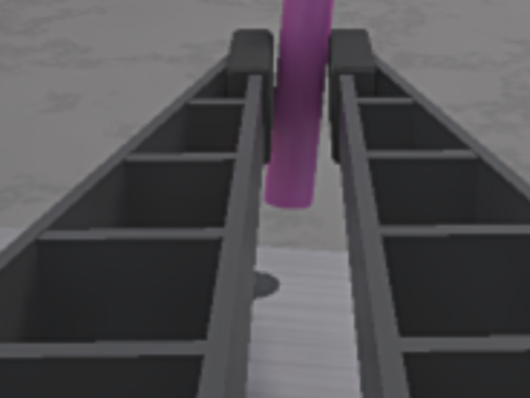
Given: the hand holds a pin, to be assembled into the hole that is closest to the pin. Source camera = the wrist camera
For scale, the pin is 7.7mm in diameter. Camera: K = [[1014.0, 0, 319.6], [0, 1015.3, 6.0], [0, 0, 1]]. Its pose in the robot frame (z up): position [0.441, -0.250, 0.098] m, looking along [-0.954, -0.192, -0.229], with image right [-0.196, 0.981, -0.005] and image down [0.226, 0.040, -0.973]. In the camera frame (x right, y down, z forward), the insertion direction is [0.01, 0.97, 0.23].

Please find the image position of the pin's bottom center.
(288, 200)

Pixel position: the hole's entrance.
(252, 285)

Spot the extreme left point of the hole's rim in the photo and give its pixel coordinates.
(224, 286)

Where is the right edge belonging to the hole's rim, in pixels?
(280, 284)

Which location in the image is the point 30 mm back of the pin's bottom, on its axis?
(307, 9)

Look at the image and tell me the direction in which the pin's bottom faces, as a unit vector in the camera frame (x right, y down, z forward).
[-0.10, 0.98, 0.15]

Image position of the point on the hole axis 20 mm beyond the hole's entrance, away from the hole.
(249, 169)

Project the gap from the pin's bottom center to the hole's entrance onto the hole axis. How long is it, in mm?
16 mm

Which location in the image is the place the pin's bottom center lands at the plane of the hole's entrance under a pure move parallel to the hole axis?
(289, 296)

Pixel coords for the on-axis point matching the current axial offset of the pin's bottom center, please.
(250, 191)

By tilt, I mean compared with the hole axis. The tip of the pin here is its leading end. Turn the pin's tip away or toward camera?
away

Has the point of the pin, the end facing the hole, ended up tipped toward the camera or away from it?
Toward the camera

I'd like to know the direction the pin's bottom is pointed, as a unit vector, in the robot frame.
[0.10, -0.09, -0.99]

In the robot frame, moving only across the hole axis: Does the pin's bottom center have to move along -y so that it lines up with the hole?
Yes

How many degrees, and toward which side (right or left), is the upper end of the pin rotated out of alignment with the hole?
6° to the right

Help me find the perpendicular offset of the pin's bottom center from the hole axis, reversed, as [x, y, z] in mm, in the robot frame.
[-2.3, -6.7, 0.0]

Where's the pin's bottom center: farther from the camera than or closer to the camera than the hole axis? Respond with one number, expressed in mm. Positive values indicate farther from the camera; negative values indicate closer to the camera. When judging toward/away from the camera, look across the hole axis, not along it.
-4

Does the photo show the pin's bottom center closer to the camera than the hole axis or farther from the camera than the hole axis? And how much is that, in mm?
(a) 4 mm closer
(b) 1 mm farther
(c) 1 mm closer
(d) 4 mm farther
a

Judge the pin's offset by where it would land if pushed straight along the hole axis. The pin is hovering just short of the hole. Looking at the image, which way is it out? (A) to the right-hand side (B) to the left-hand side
A

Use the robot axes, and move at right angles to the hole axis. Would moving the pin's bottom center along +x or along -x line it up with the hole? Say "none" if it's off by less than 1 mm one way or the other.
-x
